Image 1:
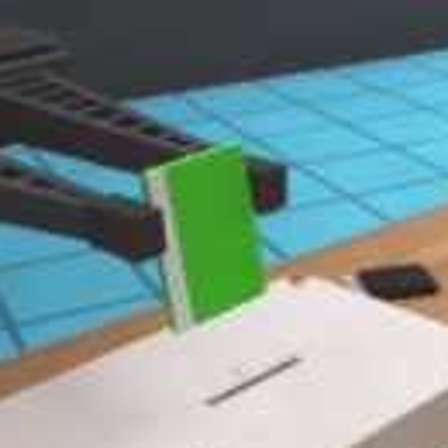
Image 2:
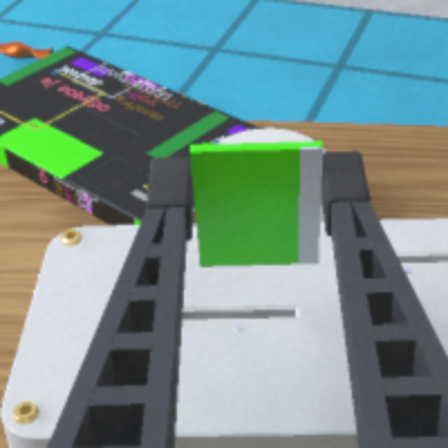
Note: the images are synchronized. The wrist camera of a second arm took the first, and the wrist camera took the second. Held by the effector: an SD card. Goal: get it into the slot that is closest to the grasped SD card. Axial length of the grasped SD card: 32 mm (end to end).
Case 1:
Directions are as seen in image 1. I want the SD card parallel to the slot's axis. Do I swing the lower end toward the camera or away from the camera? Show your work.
If it were straight, the SD card would be seen about 64° from end-on
It's seen about 71° from end-on
Its rear end leans 71 - 64 = 7° away from the camera, so its lower end points toward the camera
Final answer: Away
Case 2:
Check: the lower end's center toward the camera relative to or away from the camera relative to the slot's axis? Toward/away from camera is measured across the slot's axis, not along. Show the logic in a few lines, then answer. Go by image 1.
Image 1: lower end at (221, 312), slot at (253, 379)
Image 2: lower end at (259, 262), slot at (238, 312)
Let g be the gap along the axis, d the offset away from image 1's camera, and s the offset to the right in image 1
s ≈ -5.5 mm
In image 1 it looks 13.6 mm out along the axis: 0.87 g + 0.49 d + 0.01 s = 13.6
In image 2 it looks 9.8 mm out along the axis: 0.73 g - 0.5 d + 0.47 s = 9.8
Solving: g = 16.3 mm, d = -1.0 mm
Final answer: Toward
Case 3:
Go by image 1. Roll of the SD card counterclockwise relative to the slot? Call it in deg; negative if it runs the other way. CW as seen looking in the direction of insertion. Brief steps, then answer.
Across its lower end, its midline runs from (175, 334) to (264, 292)
Matched to the slot, that would run from (174, 334) to (265, 292)
So it's rolled about 1° counterclockwise
Final answer: 1
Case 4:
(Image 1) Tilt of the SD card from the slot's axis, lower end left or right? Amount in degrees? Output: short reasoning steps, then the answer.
Lower end at (221, 312)
30 mm back along its center line: (193, 166)
If it were straight, that would be at (209, 169)
The difference has a component of 16.2 px left
At about 5.28 px/mm, that's 16.2 / 5.28 = 3.1 mm
Its rear end leans asin(3.1 / 30) = 6° that way, so its lower end points right
Final answer: 6° right
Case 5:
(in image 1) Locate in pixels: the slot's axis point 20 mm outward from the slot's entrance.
(247, 291)
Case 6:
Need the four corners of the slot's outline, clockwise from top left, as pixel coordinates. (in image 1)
(204, 399), (291, 356), (299, 360), (212, 404)
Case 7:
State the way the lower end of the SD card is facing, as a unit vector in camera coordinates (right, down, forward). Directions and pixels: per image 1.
[0.17, 0.94, 0.30]
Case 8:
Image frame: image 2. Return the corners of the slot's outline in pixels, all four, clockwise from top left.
(182, 309), (295, 307), (295, 315), (181, 317)
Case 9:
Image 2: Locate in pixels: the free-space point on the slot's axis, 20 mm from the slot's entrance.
(234, 240)
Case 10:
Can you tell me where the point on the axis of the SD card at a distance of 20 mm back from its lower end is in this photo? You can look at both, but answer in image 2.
(257, 192)
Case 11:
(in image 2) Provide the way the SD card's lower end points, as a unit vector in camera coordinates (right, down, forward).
[0.02, 0.75, 0.66]
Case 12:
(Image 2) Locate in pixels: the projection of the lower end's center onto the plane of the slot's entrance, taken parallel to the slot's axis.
(261, 320)
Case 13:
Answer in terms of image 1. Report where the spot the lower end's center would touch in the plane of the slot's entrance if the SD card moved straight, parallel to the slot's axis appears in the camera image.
(226, 383)
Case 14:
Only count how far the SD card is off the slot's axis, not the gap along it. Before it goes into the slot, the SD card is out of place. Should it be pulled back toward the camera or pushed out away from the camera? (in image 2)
Pushed out
